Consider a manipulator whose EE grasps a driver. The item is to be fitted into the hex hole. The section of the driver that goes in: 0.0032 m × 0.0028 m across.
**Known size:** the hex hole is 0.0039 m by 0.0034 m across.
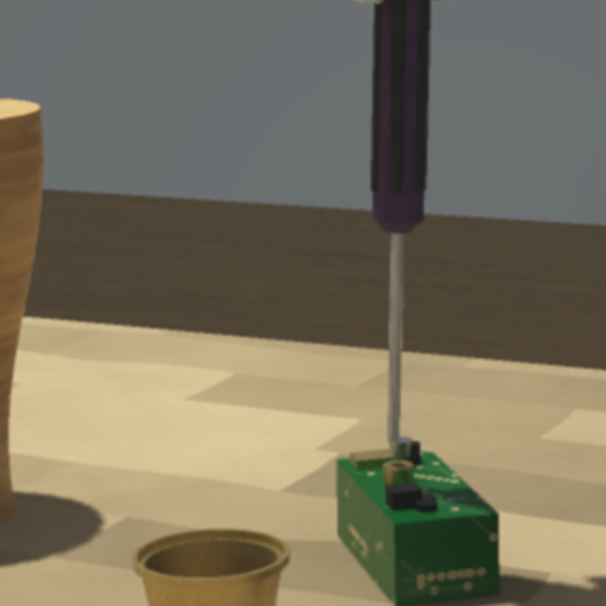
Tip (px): [393, 441]
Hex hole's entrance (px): [398, 464]
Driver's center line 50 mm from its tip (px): [397, 240]
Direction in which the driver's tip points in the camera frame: [-0.03, 0.98, 0.18]
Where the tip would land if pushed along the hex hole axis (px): [393, 465]
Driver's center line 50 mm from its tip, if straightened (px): [390, 241]
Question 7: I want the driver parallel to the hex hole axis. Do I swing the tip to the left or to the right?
Right
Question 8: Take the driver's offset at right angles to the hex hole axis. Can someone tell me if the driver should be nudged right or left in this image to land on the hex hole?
It should be nudged right.
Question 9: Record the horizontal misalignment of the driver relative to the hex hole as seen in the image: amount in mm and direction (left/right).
1.1 mm left
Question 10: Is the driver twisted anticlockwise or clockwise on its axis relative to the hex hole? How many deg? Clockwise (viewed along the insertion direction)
Hard to tell from this view: somewhere between 38° clockwise and 22° anticlockwise. A closer look or another angle would help.
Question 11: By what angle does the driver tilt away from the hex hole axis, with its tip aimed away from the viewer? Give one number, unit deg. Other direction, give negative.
-1
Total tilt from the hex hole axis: 3°
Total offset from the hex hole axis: 1.4 mm
